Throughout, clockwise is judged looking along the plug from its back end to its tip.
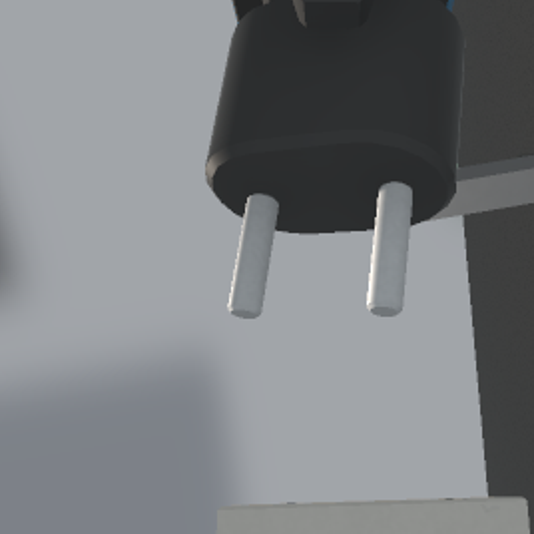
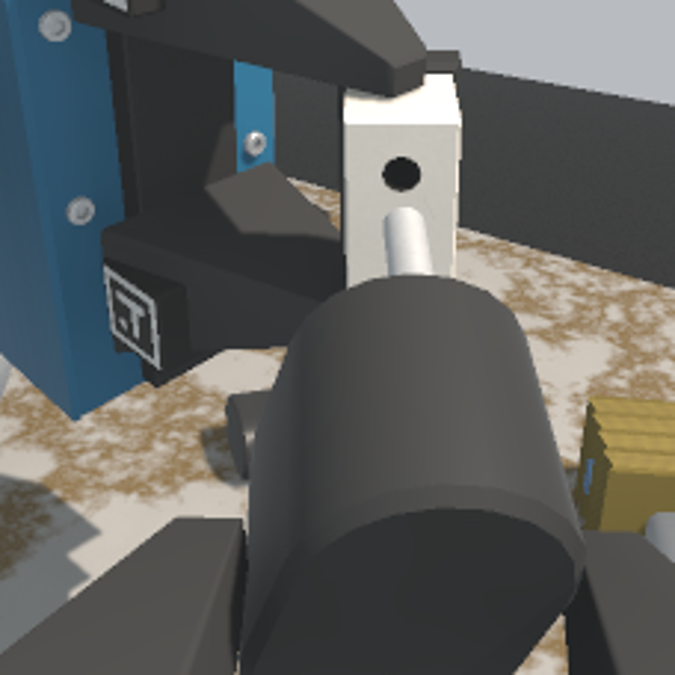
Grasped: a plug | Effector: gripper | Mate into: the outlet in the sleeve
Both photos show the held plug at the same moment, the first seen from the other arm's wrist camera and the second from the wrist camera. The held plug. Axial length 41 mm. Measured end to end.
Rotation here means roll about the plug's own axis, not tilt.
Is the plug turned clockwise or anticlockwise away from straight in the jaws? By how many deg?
Clockwise, 19 degrees
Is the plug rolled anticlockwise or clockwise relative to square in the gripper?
Clockwise
